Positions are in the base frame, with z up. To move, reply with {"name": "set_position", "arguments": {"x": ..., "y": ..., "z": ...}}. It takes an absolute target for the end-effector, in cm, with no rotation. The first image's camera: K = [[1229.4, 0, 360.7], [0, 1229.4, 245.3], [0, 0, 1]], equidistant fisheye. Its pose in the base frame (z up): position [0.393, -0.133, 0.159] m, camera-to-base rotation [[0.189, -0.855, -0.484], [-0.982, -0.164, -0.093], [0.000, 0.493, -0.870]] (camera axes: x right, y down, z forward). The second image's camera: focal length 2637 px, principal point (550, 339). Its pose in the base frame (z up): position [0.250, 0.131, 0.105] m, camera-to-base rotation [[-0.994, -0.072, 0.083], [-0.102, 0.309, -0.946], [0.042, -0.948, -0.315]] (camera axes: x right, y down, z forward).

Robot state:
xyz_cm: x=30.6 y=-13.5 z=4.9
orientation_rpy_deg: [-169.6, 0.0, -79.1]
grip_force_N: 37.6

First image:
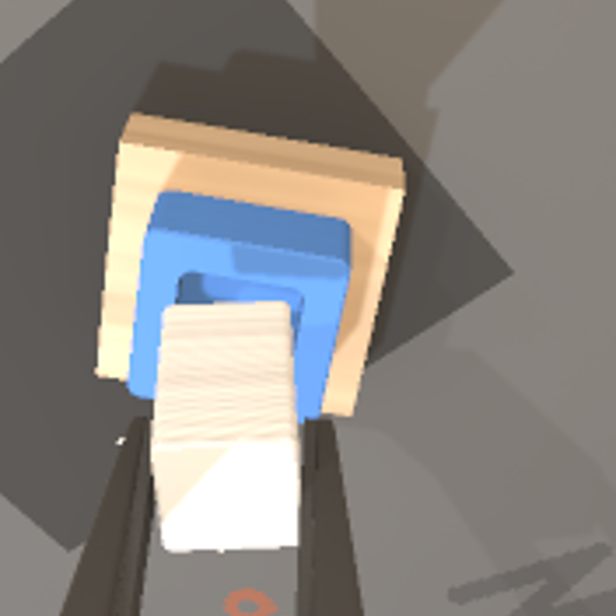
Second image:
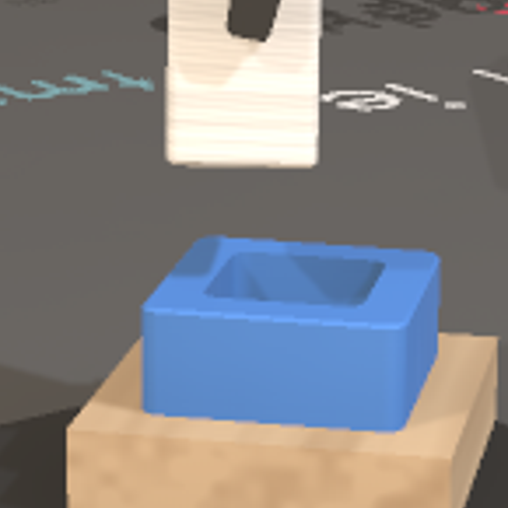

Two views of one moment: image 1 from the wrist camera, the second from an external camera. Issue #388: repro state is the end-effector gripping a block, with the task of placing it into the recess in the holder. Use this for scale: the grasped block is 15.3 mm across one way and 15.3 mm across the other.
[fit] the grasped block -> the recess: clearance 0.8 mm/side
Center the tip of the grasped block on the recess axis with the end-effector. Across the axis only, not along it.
{"name": "set_position", "arguments": {"x": 30.0, "y": -13.5, "z": 4.9}}
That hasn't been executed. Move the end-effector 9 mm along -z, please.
{"name": "set_position", "arguments": {"x": 30.6, "y": -13.5, "z": 4.0}}
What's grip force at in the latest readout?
37.6 N
